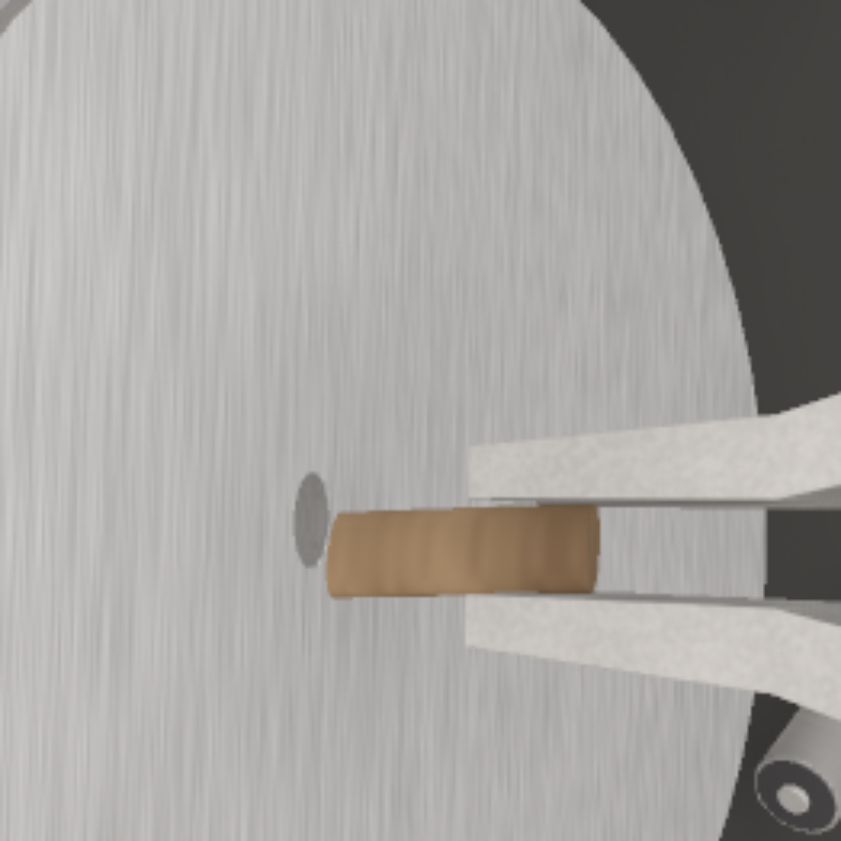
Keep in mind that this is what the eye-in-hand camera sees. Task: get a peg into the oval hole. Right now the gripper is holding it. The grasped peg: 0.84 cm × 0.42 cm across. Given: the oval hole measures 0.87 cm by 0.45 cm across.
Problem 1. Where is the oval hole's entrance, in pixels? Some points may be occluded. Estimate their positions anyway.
(312, 519)
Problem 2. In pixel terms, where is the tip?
(336, 554)
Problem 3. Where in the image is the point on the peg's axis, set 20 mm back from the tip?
(544, 548)
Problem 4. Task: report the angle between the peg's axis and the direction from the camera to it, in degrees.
66 degrees
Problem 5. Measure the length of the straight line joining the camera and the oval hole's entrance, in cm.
14.9 cm
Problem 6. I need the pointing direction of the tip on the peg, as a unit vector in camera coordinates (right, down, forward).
[-0.95, 0.04, 0.32]
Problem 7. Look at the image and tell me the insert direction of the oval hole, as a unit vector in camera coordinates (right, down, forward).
[-0.77, 0.01, 0.64]
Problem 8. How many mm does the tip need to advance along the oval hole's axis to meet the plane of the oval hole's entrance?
3 mm
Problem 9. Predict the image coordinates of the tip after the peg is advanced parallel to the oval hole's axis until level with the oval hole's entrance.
(310, 553)
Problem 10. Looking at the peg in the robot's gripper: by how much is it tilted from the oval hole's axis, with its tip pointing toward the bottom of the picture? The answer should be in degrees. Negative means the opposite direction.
3
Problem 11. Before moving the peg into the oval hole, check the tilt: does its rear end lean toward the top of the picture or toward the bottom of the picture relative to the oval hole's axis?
up
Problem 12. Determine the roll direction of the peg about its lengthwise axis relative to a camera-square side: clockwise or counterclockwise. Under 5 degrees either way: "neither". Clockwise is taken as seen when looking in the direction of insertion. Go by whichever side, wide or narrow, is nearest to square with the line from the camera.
clockwise
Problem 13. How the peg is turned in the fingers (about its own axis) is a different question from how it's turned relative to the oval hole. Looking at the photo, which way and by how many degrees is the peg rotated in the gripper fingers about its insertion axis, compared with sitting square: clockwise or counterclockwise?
clockwise, 21°
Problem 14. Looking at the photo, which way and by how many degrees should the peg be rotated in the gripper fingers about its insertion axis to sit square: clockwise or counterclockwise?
counterclockwise, 21°
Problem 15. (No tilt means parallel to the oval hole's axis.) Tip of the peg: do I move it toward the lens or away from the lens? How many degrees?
Away from the lens, 21°
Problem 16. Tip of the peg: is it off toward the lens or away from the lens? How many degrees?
Toward the lens, 21°
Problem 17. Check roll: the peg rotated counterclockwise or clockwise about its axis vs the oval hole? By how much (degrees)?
clockwise, 20 degrees
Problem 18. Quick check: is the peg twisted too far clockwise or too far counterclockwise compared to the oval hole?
clockwise
